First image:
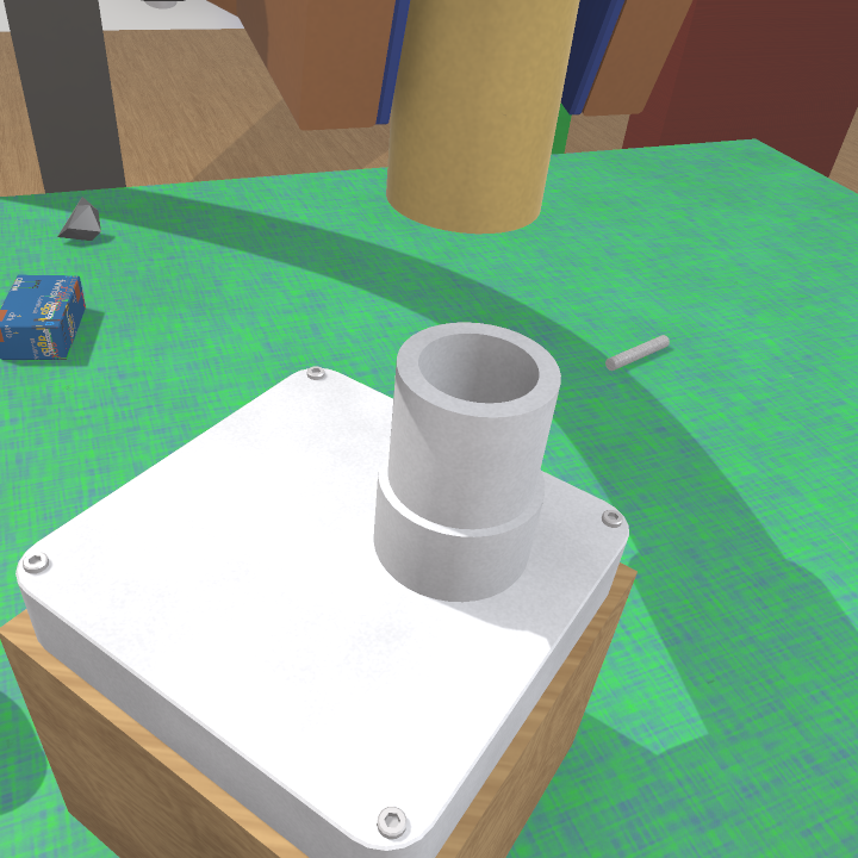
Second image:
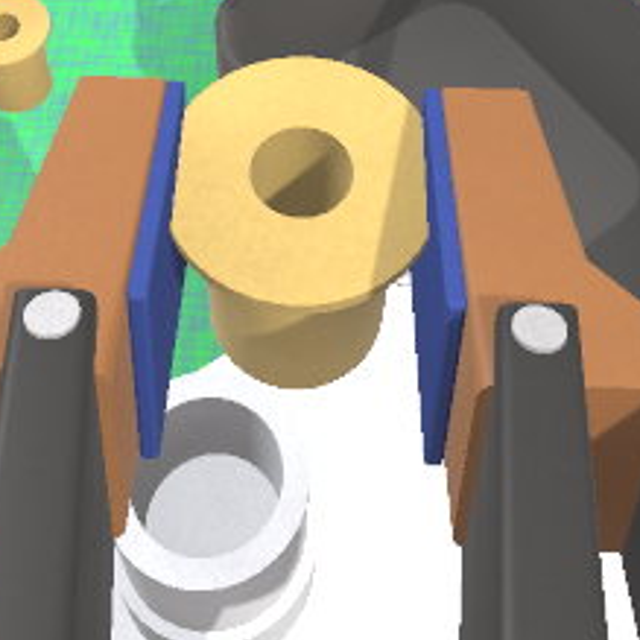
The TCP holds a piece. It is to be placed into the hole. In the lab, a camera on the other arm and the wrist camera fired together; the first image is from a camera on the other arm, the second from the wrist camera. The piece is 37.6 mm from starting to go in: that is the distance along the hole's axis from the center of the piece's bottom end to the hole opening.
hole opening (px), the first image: (478, 366)
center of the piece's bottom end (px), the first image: (463, 198)
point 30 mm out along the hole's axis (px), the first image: (502, 213)
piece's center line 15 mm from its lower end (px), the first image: (476, 89)
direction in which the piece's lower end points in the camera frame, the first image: [-0.09, 0.77, 0.63]
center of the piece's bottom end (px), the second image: (297, 303)
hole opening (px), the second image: (206, 474)
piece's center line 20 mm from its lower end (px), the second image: (299, 227)
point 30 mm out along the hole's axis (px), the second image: (195, 399)
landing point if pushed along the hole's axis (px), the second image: (293, 409)
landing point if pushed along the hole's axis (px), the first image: (437, 408)
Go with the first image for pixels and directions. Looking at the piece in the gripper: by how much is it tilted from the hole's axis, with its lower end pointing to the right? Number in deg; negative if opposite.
0
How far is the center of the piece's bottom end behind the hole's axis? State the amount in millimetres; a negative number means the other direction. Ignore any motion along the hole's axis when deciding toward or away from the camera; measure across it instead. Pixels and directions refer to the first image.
-14.5
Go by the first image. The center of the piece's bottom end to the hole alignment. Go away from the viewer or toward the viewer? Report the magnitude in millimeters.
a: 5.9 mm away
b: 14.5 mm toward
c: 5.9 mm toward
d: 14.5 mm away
d
